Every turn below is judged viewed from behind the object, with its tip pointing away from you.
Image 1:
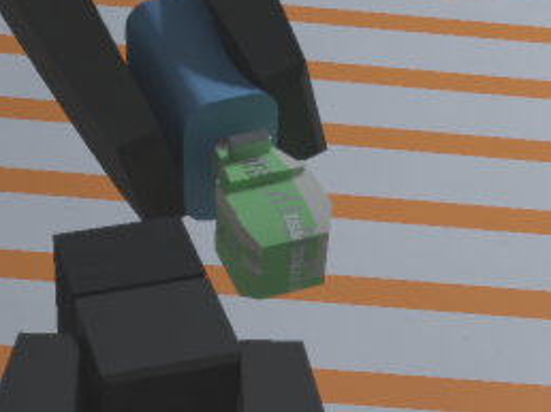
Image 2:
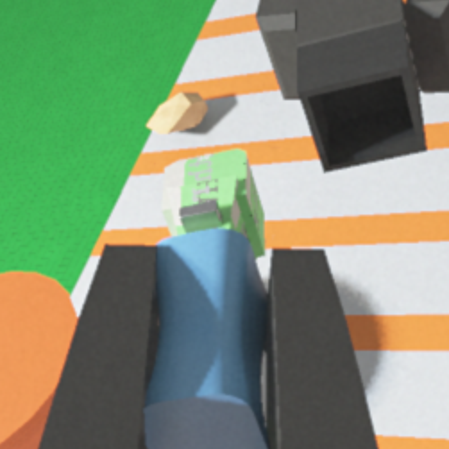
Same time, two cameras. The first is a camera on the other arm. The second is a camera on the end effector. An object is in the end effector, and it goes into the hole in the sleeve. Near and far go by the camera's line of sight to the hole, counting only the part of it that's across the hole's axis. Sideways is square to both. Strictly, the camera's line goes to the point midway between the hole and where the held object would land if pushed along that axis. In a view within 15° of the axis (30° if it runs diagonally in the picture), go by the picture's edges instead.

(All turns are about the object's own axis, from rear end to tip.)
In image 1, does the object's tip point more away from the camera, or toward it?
Toward

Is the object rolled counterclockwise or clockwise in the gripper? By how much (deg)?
Counterclockwise, 16°
